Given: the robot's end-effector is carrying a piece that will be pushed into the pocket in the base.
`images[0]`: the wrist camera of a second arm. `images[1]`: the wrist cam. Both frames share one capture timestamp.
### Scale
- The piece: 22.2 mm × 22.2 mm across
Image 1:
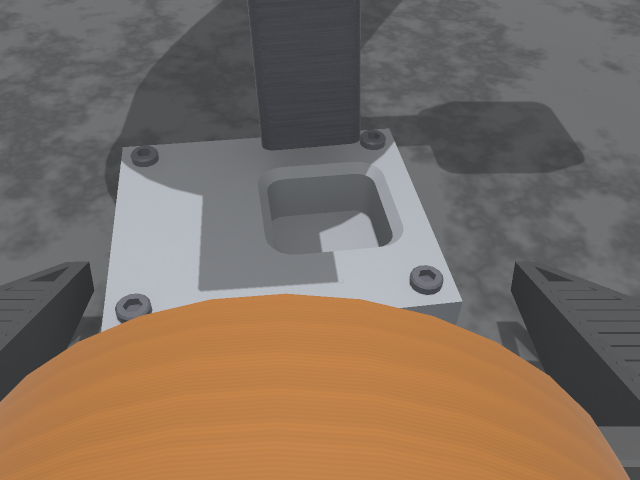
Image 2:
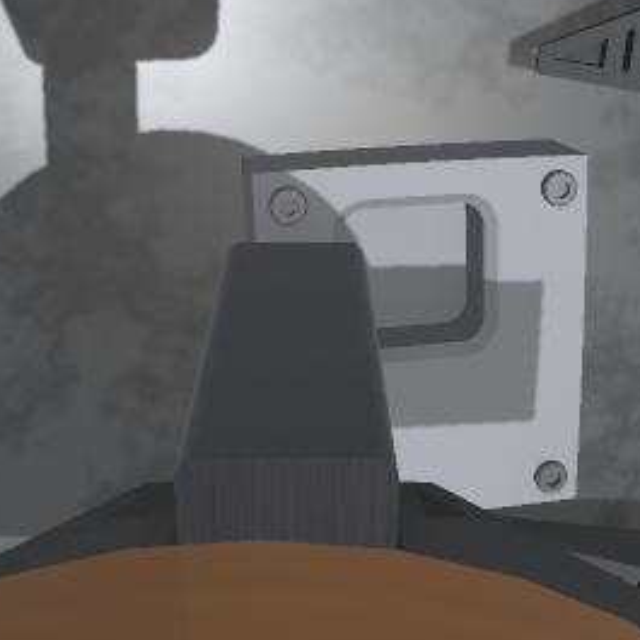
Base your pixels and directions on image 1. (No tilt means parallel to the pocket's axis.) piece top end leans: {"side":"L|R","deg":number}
{"side":"L","deg":4}
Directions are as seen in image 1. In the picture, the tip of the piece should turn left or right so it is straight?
left
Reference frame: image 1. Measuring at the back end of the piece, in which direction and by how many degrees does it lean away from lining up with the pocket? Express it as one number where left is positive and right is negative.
+4°
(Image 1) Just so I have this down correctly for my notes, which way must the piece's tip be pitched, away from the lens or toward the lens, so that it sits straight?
Away
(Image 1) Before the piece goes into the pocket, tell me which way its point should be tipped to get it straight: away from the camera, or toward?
Away
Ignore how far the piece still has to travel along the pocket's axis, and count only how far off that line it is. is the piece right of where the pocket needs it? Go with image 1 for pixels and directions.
no
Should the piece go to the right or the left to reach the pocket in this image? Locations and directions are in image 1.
The right
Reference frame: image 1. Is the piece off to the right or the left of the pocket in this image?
The left
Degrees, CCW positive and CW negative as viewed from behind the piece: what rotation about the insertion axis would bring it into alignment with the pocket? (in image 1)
3°
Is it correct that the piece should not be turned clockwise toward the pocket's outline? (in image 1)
Yes
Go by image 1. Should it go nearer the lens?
Yes
